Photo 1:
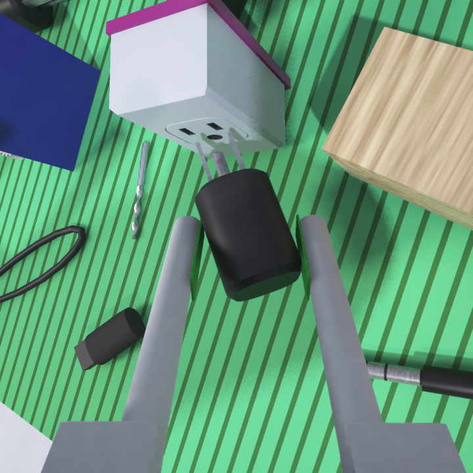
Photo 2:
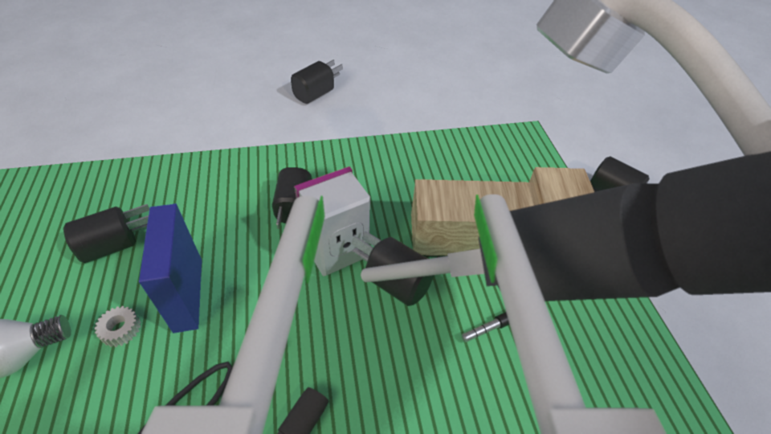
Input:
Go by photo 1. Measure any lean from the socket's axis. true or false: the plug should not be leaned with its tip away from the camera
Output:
true
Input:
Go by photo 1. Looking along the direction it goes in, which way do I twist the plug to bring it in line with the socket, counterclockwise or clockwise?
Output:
Twist it 25° counterclockwise.
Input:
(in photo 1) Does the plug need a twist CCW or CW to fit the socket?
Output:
It needs a 25° twist CCW.
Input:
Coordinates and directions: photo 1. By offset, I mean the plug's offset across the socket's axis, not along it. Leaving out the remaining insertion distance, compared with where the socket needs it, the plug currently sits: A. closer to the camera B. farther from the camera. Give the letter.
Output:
A
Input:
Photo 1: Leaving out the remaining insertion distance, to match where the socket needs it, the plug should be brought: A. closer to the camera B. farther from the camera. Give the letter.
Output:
B
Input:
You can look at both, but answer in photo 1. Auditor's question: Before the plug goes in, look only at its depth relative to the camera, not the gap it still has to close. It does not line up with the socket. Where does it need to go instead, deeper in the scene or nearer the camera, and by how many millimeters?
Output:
Deeper in the scene, 3 mm
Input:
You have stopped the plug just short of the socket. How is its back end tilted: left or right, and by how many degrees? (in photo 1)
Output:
Right, 18°
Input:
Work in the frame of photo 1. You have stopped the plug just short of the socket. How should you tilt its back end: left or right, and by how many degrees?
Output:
Left, 18°
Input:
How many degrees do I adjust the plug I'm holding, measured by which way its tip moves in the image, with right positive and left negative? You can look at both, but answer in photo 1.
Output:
18°
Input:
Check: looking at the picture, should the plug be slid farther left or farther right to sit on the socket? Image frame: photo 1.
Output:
Farther left
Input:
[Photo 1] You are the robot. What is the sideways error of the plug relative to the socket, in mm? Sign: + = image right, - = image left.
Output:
+3 mm
